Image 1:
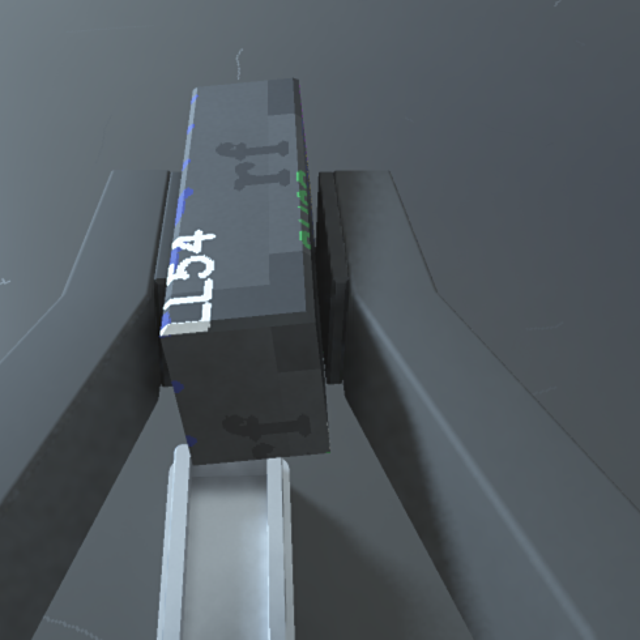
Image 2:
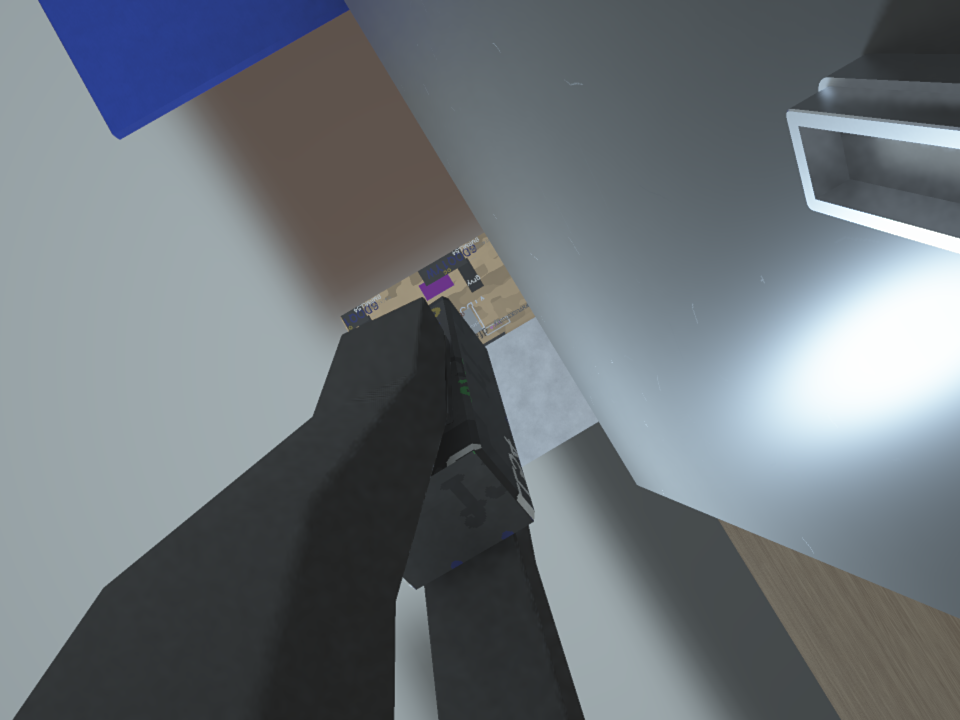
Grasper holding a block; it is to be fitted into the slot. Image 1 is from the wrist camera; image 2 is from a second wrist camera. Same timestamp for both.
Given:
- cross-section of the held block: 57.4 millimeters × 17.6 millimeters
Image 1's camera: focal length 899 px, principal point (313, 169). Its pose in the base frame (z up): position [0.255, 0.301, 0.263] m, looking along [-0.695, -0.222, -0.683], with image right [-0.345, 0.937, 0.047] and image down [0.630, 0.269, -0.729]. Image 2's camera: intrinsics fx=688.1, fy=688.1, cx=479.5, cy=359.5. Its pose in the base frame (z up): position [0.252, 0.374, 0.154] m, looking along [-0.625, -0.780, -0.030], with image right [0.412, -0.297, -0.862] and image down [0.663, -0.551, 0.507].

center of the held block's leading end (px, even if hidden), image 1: (262, 309)
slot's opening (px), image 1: (225, 578)
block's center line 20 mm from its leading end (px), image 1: (246, 205)
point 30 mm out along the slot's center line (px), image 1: (222, 514)
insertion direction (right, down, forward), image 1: [-0.05, 0.73, 0.68]
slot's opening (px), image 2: (909, 185)
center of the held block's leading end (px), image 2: (484, 388)
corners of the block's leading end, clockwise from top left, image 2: (448, 298), (487, 349), (534, 511), (481, 447)
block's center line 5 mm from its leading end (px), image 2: (463, 401)
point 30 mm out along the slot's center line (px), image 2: (778, 263)
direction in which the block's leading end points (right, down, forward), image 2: [0.83, -0.53, -0.17]
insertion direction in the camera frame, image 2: [0.86, -0.51, 0.03]
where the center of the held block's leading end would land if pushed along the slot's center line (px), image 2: (891, 148)
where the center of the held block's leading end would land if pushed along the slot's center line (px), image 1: (259, 562)
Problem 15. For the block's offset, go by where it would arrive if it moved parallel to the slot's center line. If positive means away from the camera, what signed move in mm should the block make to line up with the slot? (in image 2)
+1.2 mm
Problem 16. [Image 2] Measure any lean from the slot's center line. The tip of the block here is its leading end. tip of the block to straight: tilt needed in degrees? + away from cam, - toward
+12°
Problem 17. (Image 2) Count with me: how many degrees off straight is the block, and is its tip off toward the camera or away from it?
12 degrees, toward the camera.
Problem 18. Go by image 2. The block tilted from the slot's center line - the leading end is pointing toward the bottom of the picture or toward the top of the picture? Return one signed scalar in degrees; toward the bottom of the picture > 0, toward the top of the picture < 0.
-1
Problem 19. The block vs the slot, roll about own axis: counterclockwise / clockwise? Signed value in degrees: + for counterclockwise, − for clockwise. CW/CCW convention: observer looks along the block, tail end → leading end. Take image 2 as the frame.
0
